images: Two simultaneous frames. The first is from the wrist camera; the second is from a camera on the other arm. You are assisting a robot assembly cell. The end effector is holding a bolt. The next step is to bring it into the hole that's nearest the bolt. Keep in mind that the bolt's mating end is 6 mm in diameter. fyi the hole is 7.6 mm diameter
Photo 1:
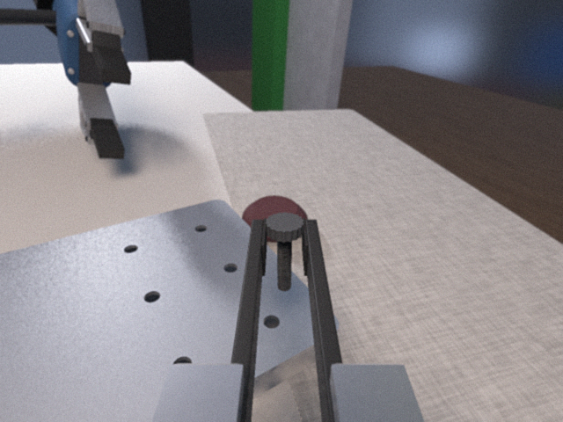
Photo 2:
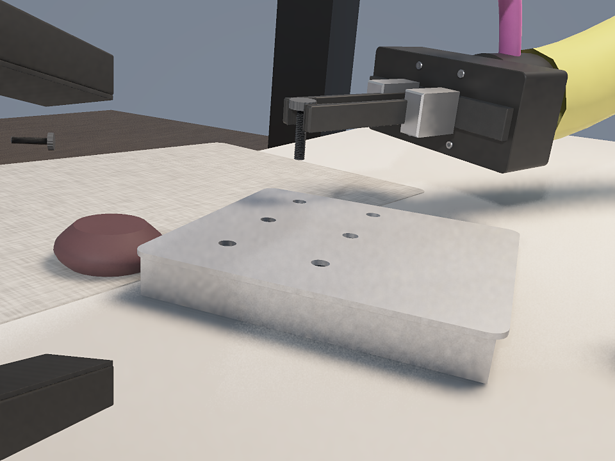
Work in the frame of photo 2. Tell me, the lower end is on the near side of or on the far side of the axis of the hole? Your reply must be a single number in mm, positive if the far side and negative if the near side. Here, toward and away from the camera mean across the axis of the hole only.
3.9
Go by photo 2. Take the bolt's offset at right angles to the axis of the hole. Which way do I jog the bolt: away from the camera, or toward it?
toward
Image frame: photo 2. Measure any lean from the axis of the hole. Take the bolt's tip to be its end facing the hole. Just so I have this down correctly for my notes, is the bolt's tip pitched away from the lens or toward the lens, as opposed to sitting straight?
Away
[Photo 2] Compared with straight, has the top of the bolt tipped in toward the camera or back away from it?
It has tipped 5 degrees in toward the camera.
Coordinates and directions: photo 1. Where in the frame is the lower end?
[284, 286]
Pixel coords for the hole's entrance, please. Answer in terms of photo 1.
[271, 321]
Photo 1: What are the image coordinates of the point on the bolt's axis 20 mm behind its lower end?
[284, 247]
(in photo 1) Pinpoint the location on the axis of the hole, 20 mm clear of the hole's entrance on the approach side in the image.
[273, 290]
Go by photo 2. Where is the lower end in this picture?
[299, 158]
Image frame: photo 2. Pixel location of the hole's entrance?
[299, 201]
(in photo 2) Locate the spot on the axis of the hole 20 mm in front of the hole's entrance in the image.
[302, 165]
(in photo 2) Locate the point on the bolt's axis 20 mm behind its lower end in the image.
[301, 122]
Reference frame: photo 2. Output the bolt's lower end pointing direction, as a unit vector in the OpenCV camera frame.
[-0.07, 0.92, 0.38]
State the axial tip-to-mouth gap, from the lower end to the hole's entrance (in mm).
22.7 mm
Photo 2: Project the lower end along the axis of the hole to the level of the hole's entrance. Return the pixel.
[295, 199]
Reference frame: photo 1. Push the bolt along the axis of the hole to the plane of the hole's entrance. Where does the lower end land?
[281, 323]
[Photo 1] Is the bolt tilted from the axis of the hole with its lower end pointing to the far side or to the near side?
Near side
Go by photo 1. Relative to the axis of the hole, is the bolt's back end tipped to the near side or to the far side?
Far side
